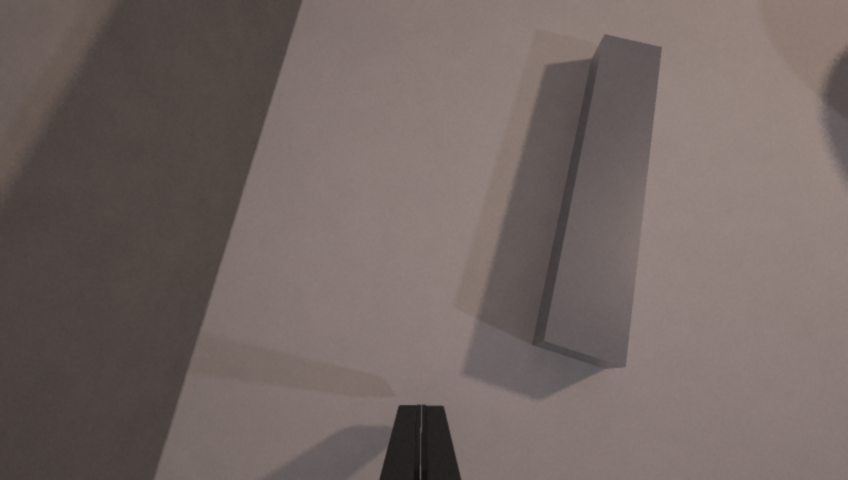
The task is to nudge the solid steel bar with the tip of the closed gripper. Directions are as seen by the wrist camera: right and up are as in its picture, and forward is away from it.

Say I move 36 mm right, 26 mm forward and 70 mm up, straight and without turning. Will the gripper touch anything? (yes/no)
no

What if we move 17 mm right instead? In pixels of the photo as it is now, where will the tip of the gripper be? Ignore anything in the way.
(465, 411)

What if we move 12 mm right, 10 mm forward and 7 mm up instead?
(452, 381)

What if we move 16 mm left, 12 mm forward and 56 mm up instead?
(383, 260)
